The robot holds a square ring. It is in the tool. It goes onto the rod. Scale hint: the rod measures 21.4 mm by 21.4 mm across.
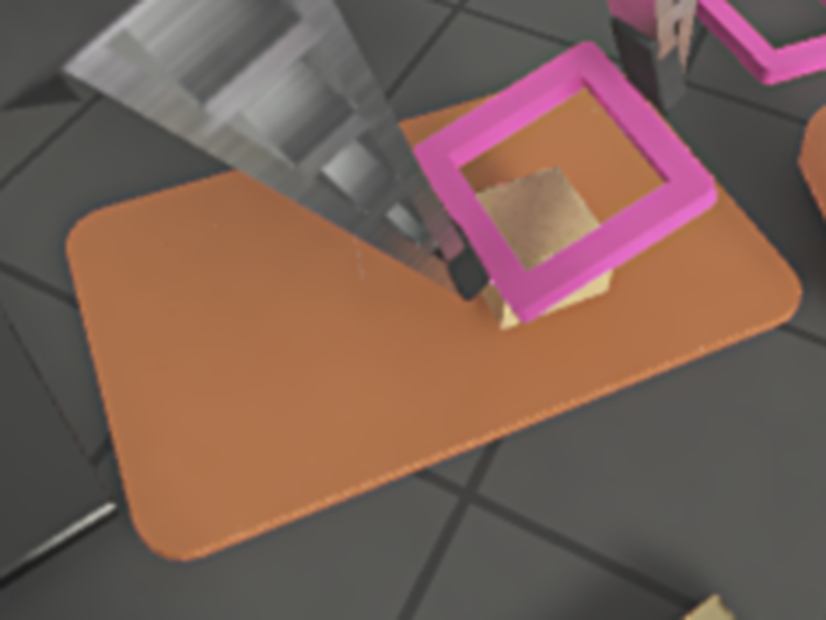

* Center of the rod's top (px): (534,215)
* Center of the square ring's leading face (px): (560,181)
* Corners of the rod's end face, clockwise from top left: (468,195), (554,168), (602,236), (513,267)
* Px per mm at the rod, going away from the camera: 4.3
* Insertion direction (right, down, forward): [-0.02, 0.71, 0.70]
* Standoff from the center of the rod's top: 8 mm
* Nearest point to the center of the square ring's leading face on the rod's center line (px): (538,185)
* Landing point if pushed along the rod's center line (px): (555,211)
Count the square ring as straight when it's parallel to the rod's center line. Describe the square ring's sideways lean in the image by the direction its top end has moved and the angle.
Left, 16°
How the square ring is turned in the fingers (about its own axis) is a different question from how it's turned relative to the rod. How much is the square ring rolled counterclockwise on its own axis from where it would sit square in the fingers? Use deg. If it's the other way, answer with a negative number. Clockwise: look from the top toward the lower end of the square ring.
-13
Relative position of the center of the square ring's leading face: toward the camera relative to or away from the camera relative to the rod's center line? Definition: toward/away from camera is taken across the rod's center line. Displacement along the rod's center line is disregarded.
Away
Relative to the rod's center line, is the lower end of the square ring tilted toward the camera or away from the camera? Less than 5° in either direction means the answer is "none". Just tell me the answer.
Away
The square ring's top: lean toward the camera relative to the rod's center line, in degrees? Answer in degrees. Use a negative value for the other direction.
15
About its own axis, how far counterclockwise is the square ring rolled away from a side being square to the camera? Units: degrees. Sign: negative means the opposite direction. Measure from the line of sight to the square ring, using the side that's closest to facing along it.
13
